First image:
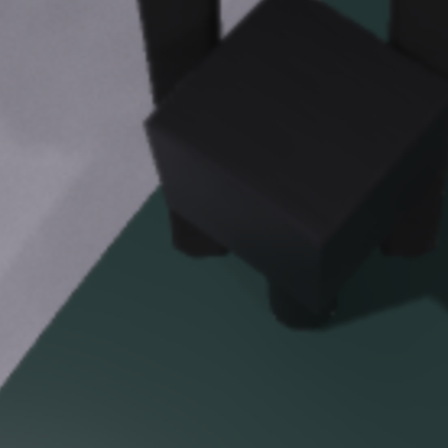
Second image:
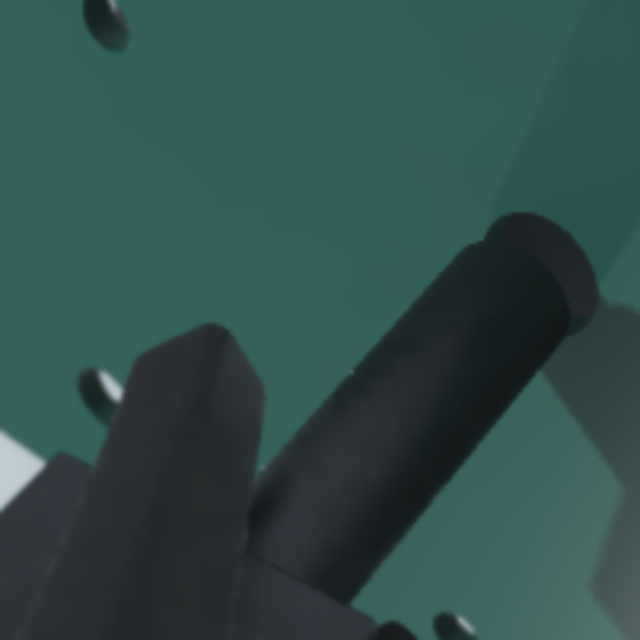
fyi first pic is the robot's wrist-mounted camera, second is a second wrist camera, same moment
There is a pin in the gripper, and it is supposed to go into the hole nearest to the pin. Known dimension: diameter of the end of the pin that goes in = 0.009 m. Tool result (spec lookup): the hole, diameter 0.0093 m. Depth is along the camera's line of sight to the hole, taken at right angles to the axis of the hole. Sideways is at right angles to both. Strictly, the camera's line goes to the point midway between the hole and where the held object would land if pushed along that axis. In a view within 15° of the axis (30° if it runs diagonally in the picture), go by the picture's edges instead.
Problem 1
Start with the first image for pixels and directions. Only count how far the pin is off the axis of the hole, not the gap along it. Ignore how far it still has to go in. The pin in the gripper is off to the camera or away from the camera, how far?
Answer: To the camera, 0.8 mm.
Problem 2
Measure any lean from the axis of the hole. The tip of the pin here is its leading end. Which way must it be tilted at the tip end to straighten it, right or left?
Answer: right
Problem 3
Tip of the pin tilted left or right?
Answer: Left
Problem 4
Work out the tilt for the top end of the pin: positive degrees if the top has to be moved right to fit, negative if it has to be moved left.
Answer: -7.3°
